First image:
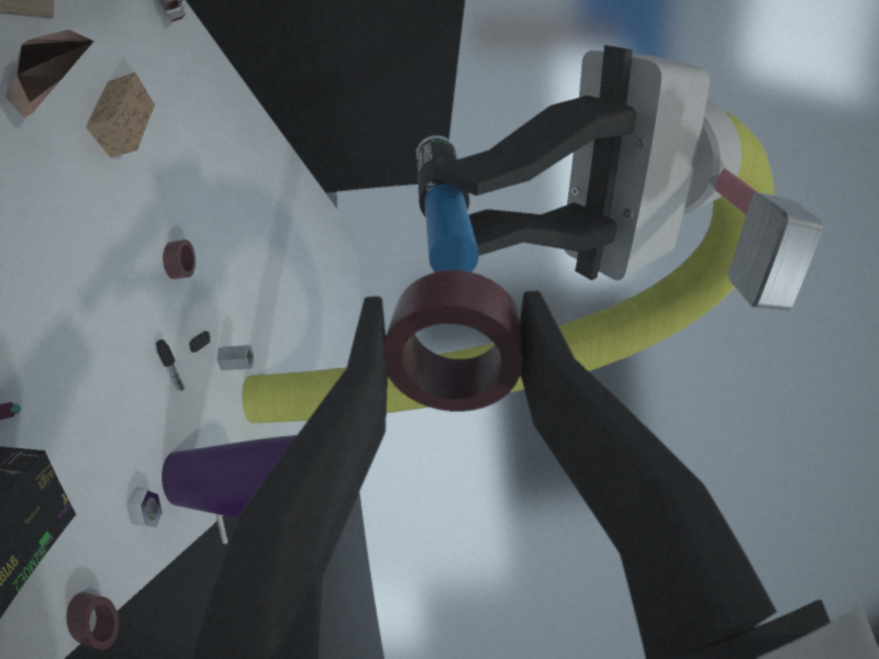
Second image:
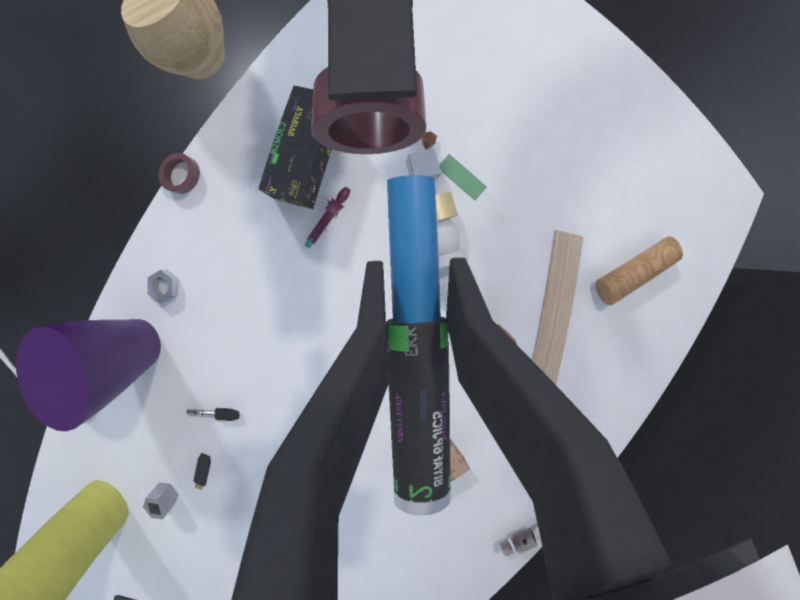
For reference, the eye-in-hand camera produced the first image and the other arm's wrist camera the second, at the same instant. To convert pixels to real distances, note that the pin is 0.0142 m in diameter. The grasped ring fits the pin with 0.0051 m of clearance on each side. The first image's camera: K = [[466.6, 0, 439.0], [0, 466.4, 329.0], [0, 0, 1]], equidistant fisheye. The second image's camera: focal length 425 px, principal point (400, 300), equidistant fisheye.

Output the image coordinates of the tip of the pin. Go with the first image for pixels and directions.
(453, 257)
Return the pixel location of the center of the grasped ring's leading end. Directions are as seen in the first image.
(456, 324)
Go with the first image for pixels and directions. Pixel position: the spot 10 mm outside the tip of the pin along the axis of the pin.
(457, 276)
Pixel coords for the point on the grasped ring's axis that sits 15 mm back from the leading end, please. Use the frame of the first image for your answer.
(451, 361)
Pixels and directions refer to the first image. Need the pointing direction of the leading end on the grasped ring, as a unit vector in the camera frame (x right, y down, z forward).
[0.11, -0.61, 0.79]
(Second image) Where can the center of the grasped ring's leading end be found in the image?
(369, 131)
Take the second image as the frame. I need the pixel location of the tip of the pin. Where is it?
(411, 180)
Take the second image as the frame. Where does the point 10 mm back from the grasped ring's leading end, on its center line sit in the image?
(368, 103)
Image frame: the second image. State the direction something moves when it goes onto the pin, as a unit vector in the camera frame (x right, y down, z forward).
[0.04, 1.00, 0.09]
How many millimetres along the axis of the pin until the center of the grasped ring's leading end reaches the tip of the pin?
15 mm
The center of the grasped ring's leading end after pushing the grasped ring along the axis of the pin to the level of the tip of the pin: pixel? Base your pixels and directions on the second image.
(370, 181)
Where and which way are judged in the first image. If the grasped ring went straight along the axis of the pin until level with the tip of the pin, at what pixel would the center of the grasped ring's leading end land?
(452, 292)
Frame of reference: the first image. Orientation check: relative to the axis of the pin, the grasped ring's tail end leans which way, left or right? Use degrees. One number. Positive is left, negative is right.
9
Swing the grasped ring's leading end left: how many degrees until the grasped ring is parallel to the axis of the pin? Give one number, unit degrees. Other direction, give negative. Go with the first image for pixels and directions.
9
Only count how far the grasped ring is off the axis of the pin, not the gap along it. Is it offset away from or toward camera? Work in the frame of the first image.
Away
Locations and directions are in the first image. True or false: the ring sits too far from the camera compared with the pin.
True
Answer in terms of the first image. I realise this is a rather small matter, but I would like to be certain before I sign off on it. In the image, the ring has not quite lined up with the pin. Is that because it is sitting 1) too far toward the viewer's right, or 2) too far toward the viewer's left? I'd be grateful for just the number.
2
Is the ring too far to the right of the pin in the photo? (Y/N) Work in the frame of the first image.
N
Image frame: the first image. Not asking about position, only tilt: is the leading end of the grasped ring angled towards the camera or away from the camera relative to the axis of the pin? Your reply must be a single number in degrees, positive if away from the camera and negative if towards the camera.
2
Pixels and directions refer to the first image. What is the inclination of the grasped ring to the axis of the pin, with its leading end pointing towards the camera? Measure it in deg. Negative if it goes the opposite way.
-2
